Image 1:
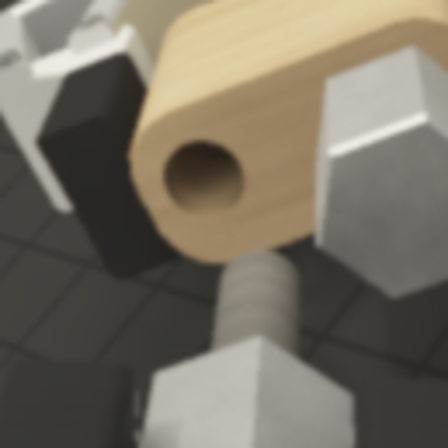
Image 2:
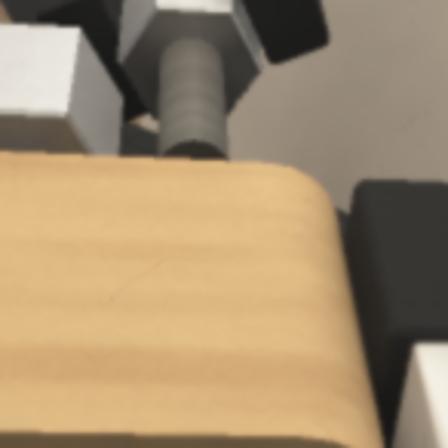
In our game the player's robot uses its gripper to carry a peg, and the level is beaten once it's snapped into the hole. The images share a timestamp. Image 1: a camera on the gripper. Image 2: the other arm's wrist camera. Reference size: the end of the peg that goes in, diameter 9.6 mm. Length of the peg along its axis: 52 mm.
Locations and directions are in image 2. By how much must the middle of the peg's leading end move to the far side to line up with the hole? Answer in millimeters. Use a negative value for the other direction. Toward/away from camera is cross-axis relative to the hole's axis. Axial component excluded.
-5
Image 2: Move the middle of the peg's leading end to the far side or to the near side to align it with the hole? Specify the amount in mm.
5 mm to the near side
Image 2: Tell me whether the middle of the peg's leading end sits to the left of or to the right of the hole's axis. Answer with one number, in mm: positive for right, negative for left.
-7
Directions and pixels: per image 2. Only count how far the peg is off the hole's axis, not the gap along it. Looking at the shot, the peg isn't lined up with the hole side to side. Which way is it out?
Left
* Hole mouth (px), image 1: (204, 179)
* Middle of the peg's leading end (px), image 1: (261, 287)
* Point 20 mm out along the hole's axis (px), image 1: (192, 247)
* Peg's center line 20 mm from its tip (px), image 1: (254, 376)
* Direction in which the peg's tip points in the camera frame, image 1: [-0.08, -0.59, 0.80]
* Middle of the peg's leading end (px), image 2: (193, 171)
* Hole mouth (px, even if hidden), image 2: (256, 240)
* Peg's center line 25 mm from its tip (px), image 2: (191, 82)
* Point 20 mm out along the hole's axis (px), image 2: (247, 148)
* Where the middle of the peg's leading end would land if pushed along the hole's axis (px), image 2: (196, 282)
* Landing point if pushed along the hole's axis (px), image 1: (267, 202)
